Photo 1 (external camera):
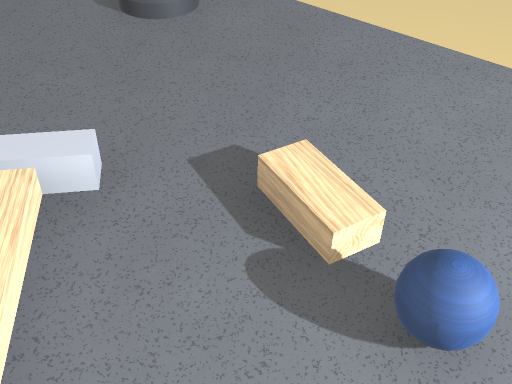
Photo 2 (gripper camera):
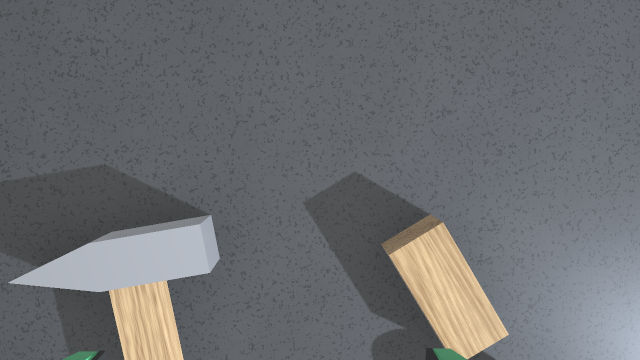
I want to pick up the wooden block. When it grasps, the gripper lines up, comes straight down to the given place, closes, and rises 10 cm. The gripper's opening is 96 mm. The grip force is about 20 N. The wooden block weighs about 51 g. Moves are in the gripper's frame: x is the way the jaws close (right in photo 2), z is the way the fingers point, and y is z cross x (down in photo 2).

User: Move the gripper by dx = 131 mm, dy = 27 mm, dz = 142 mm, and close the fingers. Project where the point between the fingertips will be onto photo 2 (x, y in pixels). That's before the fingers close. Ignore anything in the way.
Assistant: (485, 281)

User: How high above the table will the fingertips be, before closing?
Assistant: 12 mm

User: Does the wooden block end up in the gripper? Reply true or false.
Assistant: false

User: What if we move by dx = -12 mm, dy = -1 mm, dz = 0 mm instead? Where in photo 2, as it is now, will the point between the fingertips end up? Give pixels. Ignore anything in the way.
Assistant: (228, 354)

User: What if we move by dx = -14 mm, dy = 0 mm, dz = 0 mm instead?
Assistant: (222, 357)

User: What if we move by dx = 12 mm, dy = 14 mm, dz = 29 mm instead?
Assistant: (307, 353)

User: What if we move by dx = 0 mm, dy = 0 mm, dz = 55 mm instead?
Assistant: (279, 290)

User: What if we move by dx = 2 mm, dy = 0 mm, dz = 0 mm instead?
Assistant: (276, 357)
